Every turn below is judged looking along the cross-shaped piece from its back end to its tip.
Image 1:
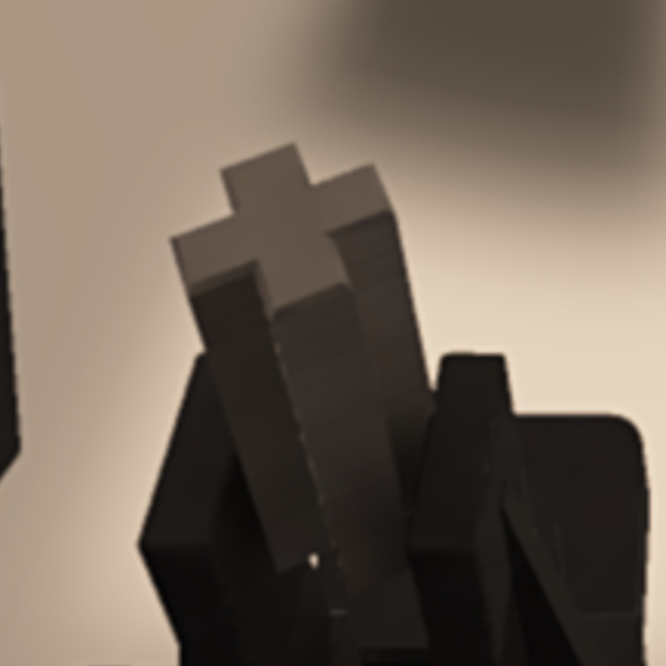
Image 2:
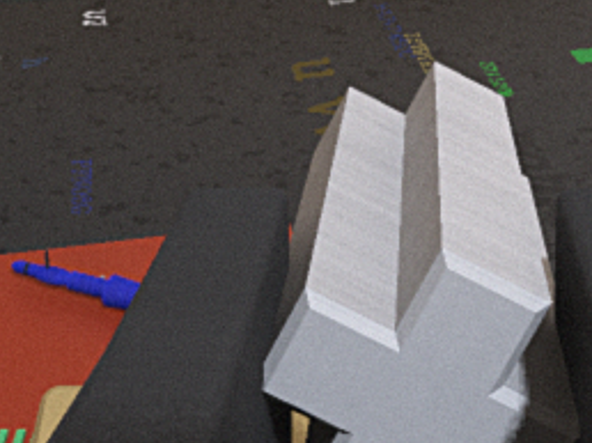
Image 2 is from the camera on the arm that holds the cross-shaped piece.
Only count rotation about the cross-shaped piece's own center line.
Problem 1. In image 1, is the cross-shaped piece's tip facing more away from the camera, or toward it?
toward
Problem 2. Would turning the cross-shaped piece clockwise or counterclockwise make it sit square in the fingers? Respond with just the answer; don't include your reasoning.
counterclockwise
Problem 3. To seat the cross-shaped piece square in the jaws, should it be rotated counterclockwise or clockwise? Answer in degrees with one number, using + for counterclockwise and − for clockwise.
28
